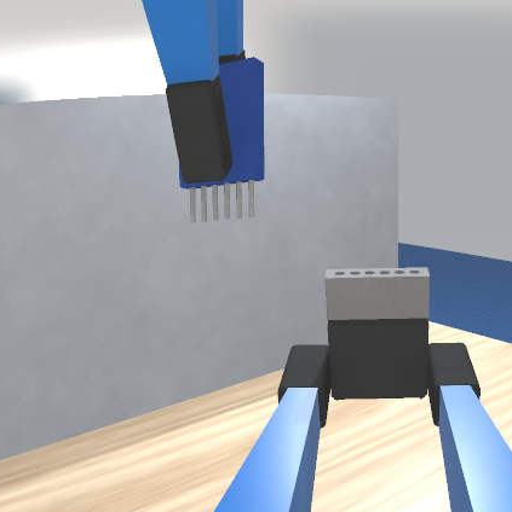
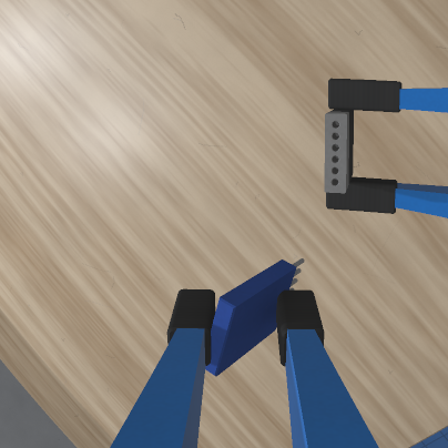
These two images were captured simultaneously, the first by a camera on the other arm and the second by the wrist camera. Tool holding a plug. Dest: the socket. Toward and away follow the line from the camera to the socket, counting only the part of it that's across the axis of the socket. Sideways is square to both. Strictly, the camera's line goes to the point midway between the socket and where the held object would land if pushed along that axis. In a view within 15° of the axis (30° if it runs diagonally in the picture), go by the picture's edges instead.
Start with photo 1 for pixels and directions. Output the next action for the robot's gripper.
Tilt the plug's rear end 18° closer to the camera, pivoting on its tip. Twist it 18° counterclockwise, as seen from its rear end. Move the plug 26.7 mm right and 11.1 mm closer to the camera. Then push it straight in.
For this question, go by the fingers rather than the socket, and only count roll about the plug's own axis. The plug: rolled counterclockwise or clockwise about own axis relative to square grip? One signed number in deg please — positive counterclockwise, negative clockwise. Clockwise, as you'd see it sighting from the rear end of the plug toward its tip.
-16
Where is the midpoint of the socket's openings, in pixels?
[377, 272]
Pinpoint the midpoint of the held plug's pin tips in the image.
[221, 219]
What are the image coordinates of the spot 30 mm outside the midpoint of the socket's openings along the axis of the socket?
[374, 93]
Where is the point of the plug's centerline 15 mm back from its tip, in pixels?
[220, 139]
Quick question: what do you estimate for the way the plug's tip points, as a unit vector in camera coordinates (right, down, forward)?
[0.03, 0.99, 0.10]
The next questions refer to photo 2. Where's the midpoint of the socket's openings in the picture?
[335, 153]
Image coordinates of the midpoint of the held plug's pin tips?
[294, 285]
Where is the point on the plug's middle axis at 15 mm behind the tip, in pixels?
[258, 310]
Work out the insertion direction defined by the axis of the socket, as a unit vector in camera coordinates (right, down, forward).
[0.26, -0.37, 0.89]
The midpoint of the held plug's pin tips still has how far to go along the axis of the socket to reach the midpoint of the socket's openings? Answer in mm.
8.4 mm
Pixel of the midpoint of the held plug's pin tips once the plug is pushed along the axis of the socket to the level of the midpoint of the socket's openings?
[300, 272]
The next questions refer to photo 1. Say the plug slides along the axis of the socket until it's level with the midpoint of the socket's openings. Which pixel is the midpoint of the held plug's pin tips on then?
[225, 263]
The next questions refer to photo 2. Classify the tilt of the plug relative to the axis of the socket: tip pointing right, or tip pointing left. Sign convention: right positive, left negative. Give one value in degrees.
16
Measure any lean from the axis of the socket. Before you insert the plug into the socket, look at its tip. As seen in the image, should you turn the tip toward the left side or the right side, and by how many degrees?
The left side, 16 degrees
